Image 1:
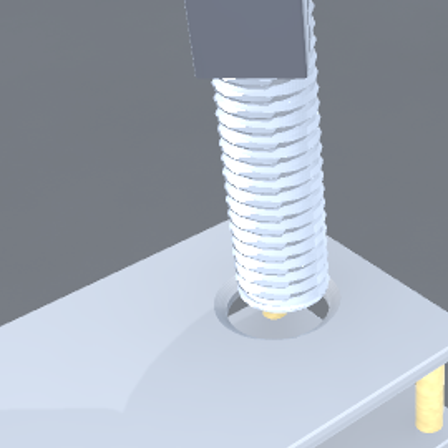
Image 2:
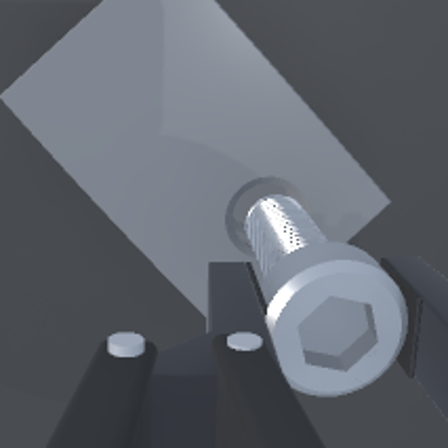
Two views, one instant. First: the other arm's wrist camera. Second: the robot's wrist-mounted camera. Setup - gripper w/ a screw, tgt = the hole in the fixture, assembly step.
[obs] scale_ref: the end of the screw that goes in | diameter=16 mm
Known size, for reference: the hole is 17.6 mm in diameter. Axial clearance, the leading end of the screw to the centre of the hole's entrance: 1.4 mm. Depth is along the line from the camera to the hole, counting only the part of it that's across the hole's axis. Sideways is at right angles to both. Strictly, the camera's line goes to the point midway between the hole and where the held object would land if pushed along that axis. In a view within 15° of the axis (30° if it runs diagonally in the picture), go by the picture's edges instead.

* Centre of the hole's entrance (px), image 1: [277, 299]
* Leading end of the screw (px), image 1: [283, 286]
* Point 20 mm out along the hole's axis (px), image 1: [268, 201]
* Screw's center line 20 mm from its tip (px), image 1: [274, 187]
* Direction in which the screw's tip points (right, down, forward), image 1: [-0.01, 0.77, 0.64]
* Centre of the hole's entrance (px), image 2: [268, 218]
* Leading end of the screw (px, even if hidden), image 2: [276, 223]
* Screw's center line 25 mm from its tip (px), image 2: [293, 254]
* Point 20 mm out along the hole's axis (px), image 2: [280, 241]
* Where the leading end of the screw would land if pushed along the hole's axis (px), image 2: [275, 222]
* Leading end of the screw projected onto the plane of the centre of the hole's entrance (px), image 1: [284, 293]
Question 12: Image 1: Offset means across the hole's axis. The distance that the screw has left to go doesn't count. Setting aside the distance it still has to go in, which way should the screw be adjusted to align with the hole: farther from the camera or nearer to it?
Nearer
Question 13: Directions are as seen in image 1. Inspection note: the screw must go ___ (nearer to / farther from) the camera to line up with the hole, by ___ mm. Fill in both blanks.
Nearer to, 1.7 mm
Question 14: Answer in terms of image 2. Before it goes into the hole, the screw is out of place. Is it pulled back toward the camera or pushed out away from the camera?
Pushed out
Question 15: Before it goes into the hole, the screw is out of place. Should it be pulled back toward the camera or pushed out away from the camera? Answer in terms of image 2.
Pulled back
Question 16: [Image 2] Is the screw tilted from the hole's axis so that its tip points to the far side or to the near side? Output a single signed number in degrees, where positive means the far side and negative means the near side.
0
